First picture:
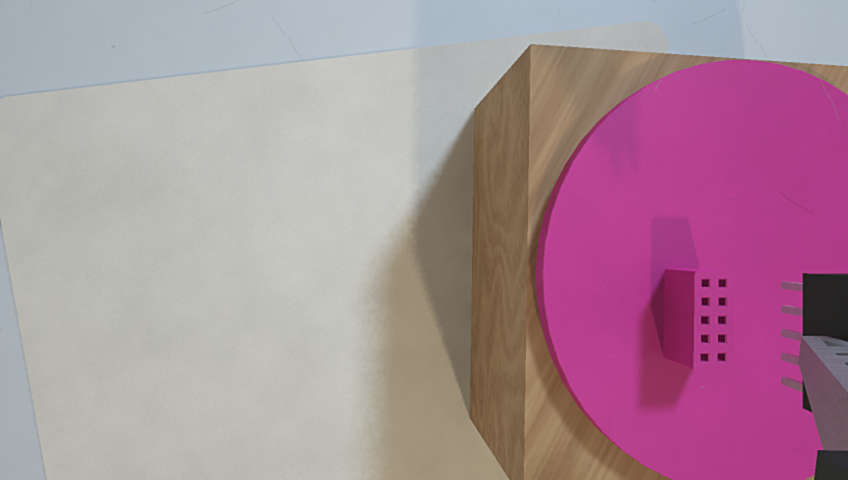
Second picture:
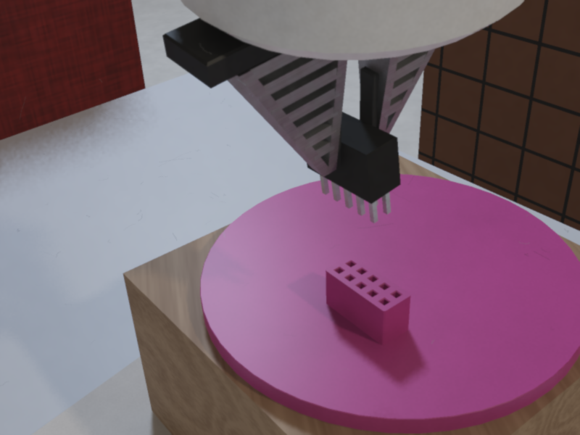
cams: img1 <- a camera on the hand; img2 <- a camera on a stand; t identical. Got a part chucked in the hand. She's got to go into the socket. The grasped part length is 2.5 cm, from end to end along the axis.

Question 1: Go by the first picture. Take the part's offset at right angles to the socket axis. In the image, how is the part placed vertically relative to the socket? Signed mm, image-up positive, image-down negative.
+1.2 mm
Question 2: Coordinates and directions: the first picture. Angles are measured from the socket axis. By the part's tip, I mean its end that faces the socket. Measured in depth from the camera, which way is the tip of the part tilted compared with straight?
Away from the camera
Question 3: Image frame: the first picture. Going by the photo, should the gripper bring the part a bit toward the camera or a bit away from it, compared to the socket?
A bit away from the camera, 3.8 mm.
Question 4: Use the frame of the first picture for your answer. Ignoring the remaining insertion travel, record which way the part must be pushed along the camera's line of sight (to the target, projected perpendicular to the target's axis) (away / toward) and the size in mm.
Away, 3.8 mm
